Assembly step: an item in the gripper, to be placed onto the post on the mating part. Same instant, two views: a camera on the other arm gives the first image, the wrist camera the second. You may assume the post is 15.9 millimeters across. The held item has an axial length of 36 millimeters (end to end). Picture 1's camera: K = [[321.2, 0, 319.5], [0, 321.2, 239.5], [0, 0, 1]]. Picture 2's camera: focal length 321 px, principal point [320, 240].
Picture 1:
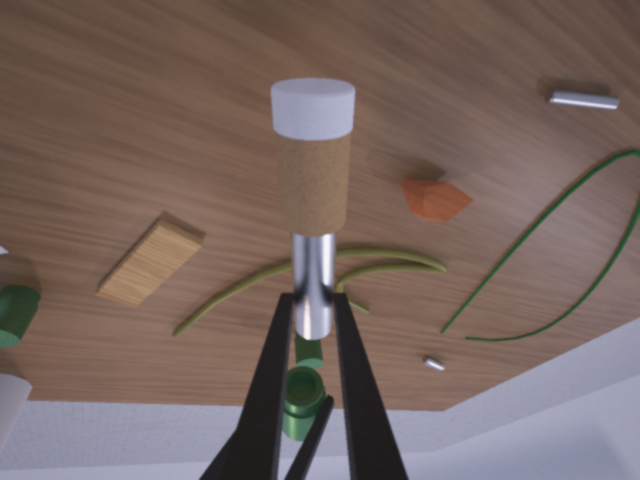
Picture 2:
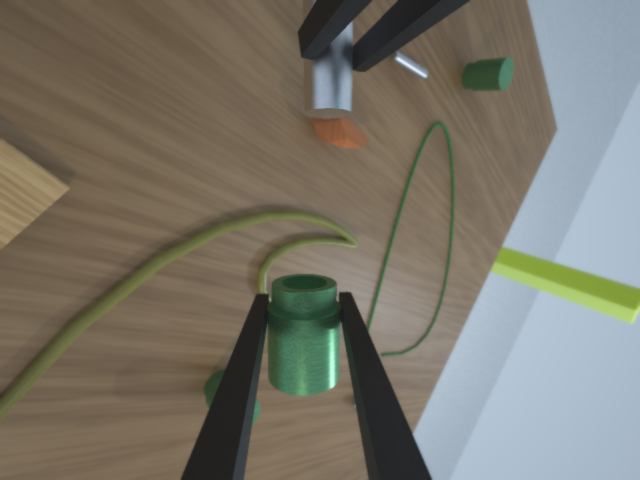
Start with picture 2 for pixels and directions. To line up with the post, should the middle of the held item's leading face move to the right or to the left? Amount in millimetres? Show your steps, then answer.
Leading end at [304, 282], post at [327, 113]
Gap along the axis ≈ 58.4 mm
Pushed straight on, it lands at [302, 114]
Its miss has a component of 25.4 px to the left
Scale that way ≈ 3.01 px/mm
Offset = 25.4 / 3.01 = 8.4 mm
Final answer: 8.4 mm right
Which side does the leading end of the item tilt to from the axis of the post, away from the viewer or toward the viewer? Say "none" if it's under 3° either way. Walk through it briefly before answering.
If it were straight, the item would be seen about 108° from end-on
It's seen about 107° from end-on
Its back end leans 108 - 107 = 1° toward the viewer, so its leading end points away from the viewer
Final answer: none
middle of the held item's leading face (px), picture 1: [301, 385]
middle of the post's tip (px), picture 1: [313, 323]
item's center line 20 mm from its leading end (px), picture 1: [301, 403]
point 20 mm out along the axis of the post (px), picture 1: [313, 351]
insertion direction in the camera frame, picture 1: [0.01, -0.80, -0.59]
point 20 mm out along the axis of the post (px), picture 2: [327, 175]
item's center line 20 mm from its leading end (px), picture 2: [304, 333]
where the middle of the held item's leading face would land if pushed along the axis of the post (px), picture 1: [298, 314]
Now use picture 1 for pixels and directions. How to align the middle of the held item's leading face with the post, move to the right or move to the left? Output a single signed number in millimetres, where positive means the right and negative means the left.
6.3
